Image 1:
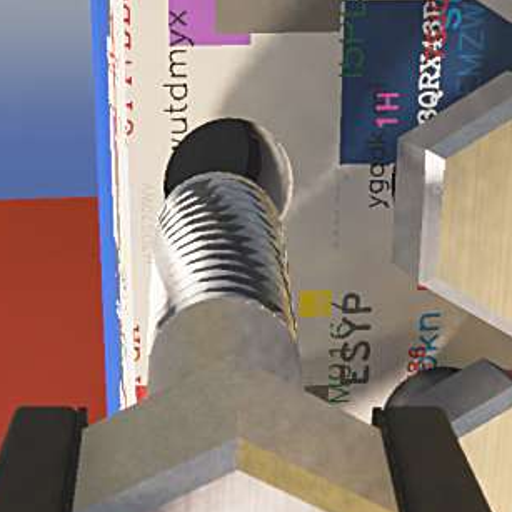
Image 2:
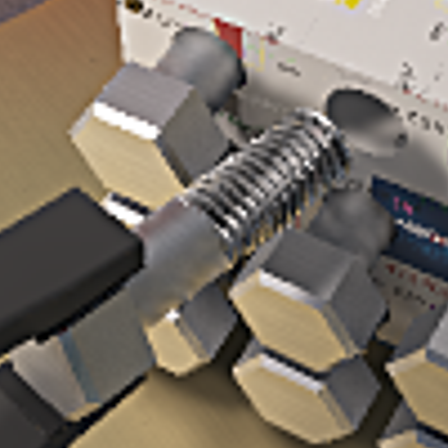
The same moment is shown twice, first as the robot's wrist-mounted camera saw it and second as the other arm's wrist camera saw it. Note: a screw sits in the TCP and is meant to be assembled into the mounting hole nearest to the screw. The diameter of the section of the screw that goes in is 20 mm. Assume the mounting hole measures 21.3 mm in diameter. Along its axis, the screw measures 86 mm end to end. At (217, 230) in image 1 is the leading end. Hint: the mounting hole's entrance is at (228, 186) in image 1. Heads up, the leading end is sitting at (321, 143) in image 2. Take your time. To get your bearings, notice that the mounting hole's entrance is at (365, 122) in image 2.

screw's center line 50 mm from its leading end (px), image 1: (225, 404)
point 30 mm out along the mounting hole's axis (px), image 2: (305, 211)
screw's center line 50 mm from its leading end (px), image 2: (164, 259)
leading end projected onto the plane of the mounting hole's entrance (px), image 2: (347, 105)
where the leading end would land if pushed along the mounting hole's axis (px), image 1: (207, 216)
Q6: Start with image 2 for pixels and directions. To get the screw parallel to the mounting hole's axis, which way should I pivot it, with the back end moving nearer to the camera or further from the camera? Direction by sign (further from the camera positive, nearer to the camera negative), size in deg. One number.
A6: 1
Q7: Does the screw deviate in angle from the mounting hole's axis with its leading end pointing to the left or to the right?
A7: right
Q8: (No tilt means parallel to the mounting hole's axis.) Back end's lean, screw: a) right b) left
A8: b
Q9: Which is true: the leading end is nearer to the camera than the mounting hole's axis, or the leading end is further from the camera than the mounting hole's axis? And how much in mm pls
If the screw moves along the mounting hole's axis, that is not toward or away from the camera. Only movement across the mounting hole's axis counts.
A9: nearer, 1.6 mm
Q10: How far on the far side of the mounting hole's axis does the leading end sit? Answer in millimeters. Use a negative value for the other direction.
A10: -1.6
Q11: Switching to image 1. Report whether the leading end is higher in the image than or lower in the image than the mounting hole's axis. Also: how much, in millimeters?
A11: lower, 4.9 mm
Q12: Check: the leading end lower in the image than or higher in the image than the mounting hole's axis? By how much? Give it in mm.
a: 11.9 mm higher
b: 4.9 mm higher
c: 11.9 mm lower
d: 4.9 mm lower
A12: d
